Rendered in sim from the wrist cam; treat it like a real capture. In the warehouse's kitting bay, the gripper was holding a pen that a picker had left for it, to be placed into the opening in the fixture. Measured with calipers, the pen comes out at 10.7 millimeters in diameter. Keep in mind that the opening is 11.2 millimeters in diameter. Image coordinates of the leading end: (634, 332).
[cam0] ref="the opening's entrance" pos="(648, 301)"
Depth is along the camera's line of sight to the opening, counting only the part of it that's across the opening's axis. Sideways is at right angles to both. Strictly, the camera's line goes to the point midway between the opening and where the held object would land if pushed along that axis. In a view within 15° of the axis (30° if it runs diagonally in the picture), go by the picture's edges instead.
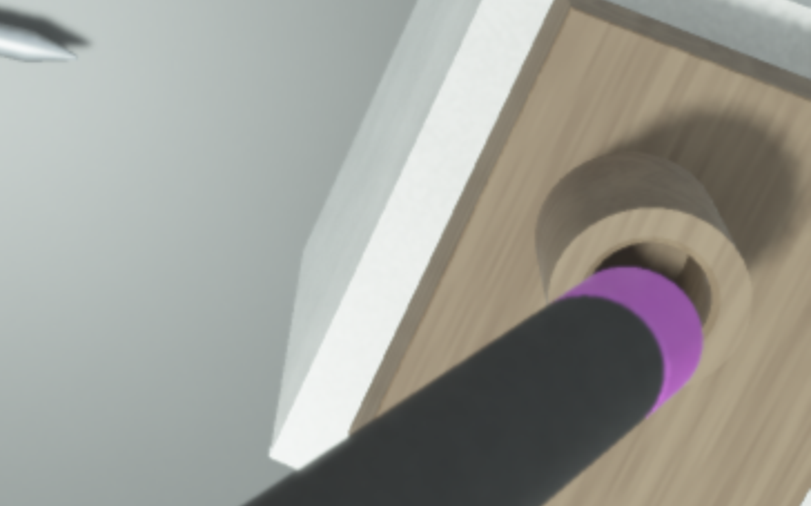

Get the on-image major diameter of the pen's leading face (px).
118 px
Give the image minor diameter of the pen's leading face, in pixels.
107 px
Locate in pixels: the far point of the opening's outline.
(666, 355)
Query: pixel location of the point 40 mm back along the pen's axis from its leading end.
(443, 475)
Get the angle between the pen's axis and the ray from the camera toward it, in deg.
21°
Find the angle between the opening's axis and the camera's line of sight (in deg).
17°
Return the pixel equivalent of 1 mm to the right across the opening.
11.3
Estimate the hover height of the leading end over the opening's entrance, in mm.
43.4 mm
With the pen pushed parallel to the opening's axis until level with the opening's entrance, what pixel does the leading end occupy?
(592, 201)
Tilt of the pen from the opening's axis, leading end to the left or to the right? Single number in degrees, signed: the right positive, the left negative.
19
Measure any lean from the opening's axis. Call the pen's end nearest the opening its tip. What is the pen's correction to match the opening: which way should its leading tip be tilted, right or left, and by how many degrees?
Left, 19 degrees
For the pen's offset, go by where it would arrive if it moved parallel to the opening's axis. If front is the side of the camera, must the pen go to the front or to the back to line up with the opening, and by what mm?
To the back, 10.9 mm.
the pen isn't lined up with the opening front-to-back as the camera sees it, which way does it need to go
back, away from the camera
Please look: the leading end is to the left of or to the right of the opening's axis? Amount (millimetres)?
left, 1.9 mm
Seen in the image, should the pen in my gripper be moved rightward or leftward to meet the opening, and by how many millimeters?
Rightward, 1.9 mm
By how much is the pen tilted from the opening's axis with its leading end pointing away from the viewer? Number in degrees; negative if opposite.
9
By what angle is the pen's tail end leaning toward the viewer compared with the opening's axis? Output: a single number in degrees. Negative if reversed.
9
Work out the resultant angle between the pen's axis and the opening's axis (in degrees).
21°
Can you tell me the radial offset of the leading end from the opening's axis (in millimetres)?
11.0 mm
